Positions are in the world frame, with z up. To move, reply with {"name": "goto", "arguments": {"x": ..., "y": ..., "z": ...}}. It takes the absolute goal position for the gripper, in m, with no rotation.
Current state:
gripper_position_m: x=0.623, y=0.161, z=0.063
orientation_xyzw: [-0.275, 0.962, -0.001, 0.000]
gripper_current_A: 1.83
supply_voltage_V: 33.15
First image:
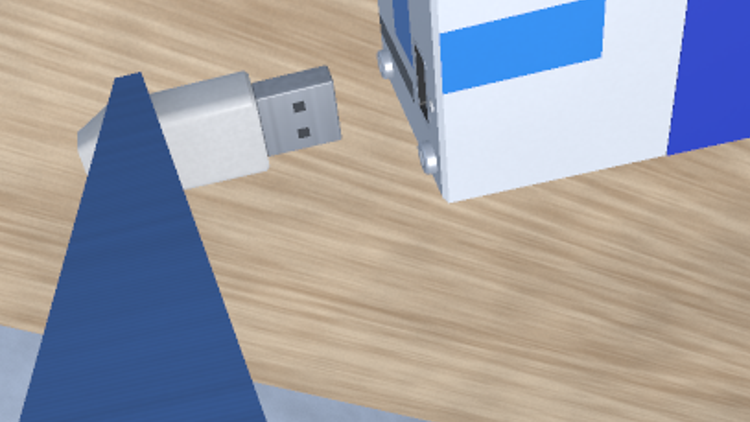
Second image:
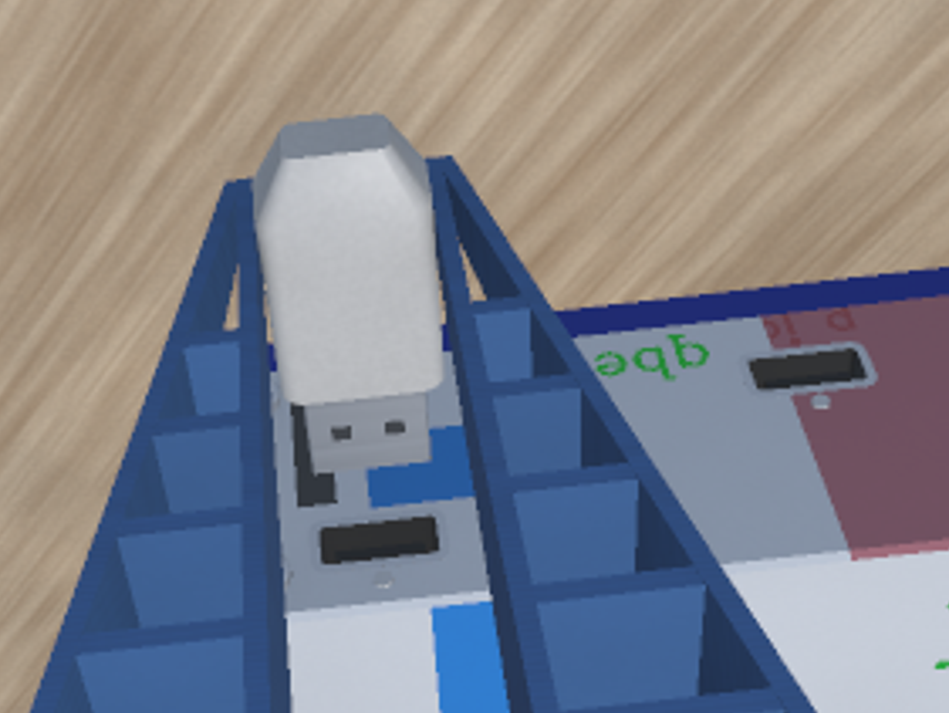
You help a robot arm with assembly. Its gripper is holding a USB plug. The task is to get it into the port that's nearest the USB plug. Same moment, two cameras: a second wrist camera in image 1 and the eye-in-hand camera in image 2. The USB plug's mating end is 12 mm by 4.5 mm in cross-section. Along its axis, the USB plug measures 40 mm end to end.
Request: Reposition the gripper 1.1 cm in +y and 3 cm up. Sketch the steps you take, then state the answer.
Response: Now at x=0.623, y=0.161, z=0.063
Move by x=0.000, y=0.011, z=0.030
x: 0.623 + 0.000 = 0.623
y: 0.161 + 0.011 = 0.172
z: 0.063 + 0.030 = 0.093
So: {"name": "goto", "arguments": {"x": 0.623, "y": 0.172, "z": 0.093}}
